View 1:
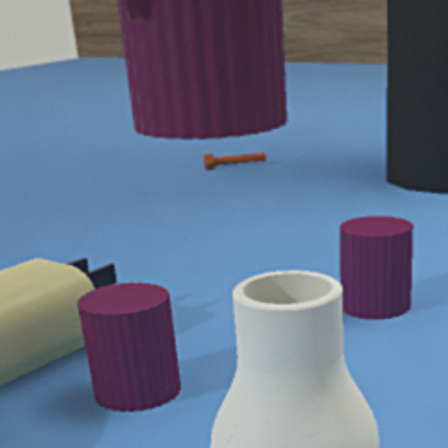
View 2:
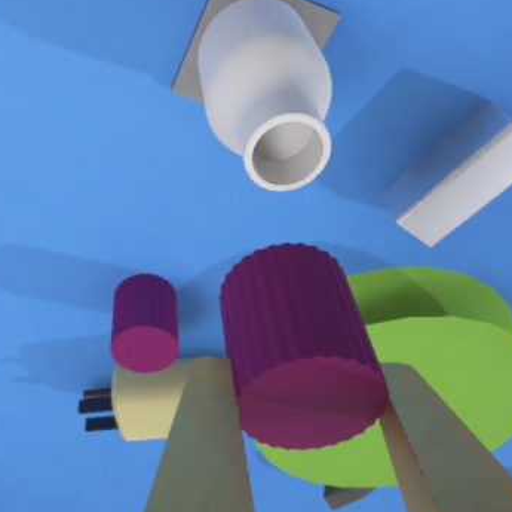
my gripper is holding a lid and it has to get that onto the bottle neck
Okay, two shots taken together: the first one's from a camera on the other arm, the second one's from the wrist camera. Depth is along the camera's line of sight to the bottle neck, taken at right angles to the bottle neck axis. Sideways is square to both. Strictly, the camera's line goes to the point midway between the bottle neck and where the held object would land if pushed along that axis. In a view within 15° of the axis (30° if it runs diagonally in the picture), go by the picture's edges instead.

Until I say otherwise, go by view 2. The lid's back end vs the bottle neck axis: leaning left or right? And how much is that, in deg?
0°

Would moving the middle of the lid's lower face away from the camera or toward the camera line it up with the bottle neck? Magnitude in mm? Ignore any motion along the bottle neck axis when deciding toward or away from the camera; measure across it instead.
15 mm toward

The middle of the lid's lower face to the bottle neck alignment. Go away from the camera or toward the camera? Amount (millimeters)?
15 mm toward

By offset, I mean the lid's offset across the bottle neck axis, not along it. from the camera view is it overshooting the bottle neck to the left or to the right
to the left

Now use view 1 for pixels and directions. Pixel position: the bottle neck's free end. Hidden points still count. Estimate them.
(287, 288)

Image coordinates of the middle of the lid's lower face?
(211, 125)

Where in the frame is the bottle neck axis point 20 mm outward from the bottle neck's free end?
(280, 158)

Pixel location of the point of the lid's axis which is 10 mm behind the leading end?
(205, 56)

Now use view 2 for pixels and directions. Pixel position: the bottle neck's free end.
(287, 154)

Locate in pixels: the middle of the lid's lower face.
(281, 292)

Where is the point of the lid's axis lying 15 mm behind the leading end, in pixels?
(295, 348)

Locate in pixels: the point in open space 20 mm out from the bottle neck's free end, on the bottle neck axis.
(306, 208)

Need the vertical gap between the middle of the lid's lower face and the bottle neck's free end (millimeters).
23

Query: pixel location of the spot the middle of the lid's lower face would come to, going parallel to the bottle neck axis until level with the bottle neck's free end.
(264, 226)

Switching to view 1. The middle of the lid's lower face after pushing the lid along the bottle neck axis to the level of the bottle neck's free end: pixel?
(223, 263)
